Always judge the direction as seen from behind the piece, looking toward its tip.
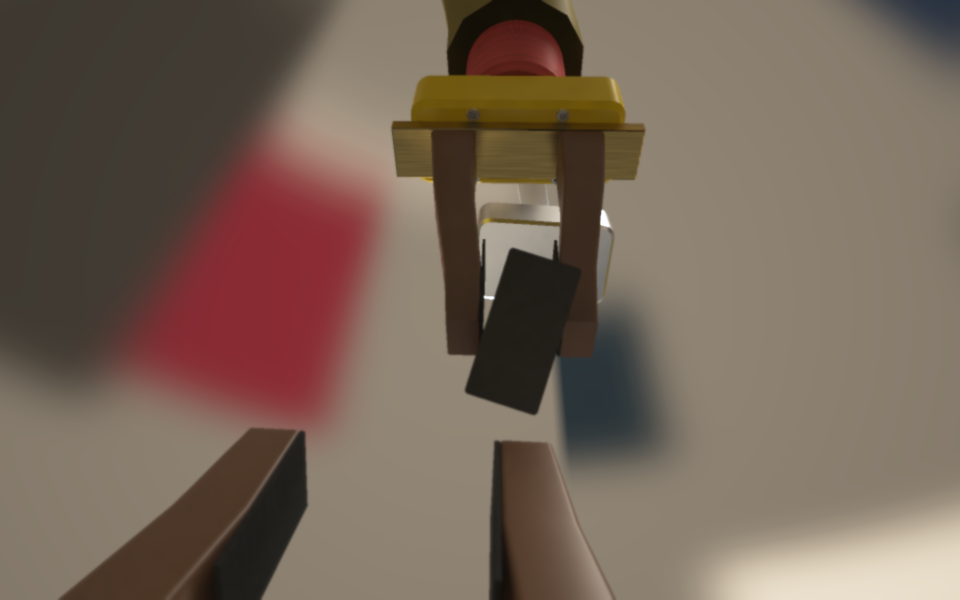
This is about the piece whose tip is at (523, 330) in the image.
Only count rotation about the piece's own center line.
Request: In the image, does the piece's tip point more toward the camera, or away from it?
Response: Toward

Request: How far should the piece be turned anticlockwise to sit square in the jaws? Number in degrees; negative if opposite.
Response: -17

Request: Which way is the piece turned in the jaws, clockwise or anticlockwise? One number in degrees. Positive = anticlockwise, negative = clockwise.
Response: 17
